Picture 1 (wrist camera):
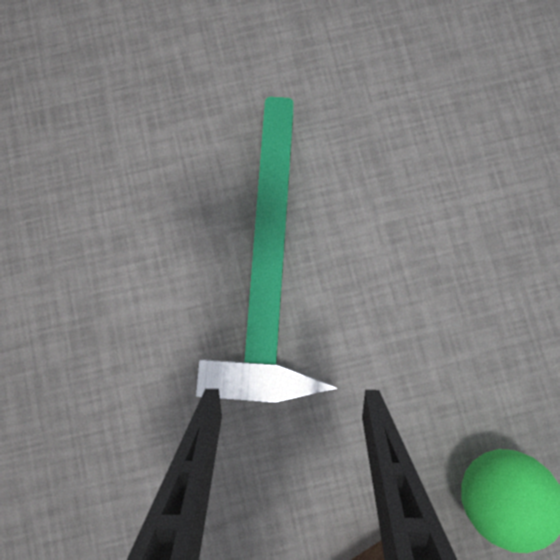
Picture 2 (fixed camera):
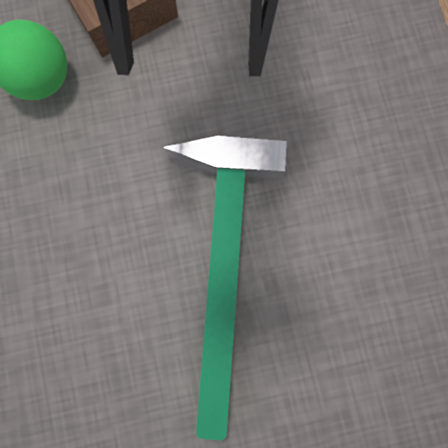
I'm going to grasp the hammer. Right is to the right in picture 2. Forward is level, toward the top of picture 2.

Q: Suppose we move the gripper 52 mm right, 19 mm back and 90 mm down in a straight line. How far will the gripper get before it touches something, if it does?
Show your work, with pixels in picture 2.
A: Path of the gripper's tip: (190, 69) to (289, 175)
Height above the table: 129 mm to 39 mm
Nothing is in the way.
Answer: All the way
